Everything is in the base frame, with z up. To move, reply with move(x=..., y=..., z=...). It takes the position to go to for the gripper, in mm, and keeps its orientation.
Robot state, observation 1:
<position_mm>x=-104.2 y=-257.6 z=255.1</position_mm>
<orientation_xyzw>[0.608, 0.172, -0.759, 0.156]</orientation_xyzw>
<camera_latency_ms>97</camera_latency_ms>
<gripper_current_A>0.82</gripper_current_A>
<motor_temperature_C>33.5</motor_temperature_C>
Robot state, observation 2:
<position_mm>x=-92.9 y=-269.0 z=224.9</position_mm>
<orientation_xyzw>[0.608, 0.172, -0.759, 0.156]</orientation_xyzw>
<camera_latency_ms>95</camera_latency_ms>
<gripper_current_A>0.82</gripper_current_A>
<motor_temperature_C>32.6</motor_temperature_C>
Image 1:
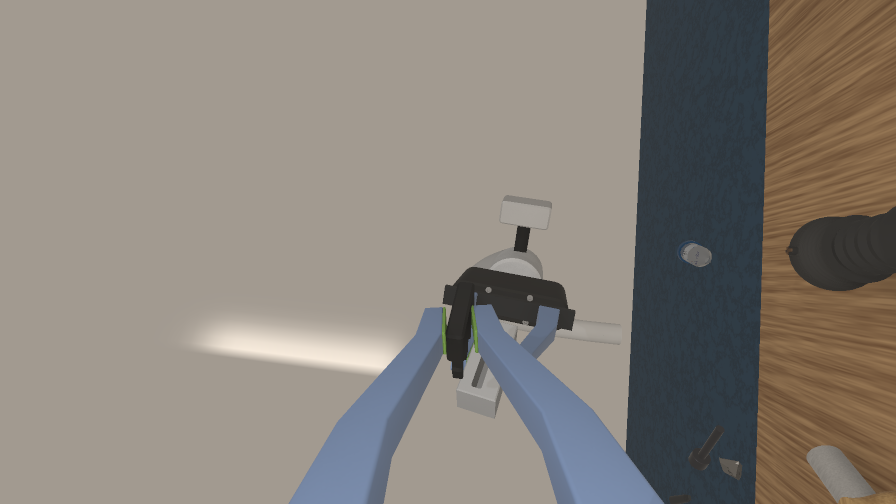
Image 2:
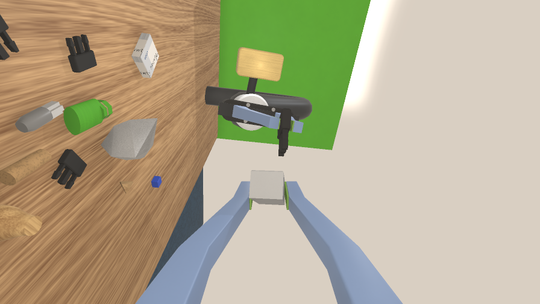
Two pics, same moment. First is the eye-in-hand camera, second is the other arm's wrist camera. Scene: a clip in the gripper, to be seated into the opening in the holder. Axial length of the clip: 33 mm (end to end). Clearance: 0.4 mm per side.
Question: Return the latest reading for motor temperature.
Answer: 32.6 C
